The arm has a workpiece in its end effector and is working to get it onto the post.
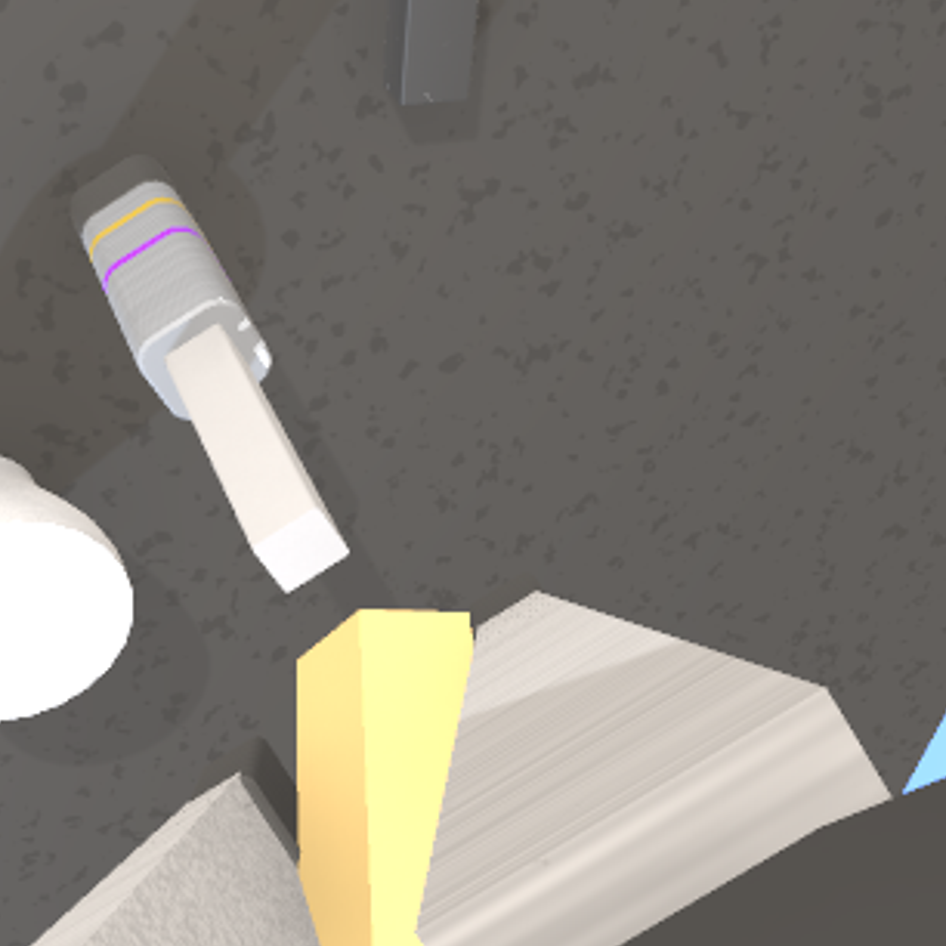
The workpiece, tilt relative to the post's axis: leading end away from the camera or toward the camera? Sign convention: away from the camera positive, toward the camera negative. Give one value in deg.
-8
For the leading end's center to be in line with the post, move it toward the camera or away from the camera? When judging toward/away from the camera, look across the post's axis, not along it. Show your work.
Leading end at x=403, y=661, post at x=301, y=550
Gap along the axis ≈ 26.8 mm
Pushed straight on, it lands at x=326, y=519
Its miss has a component of 16.1 px toward the camera
Scale that way ≈ 6.12 px/mm
Offset = 16.1 / 6.12 = 2.6 mm
=> away
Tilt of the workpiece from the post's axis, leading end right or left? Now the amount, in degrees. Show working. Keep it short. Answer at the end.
Leading end at x=403, y=661
30 mm back along its center line: x=418, y=919
If it were straight, that would be at x=511, y=863
The difference has a component of 109.5 px left
At about 10.29 px/mm, that's 109.5 / 10.29 = 10.6 mm
Its back end leans asin(10.6 / 30) = 21° that way, so its leading end points right
=> right, 21 deg
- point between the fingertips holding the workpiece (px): x=397, y=725
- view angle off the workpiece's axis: 58 deg
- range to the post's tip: 20.2 cm
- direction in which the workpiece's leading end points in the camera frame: [-0.05, -0.79, 0.61]
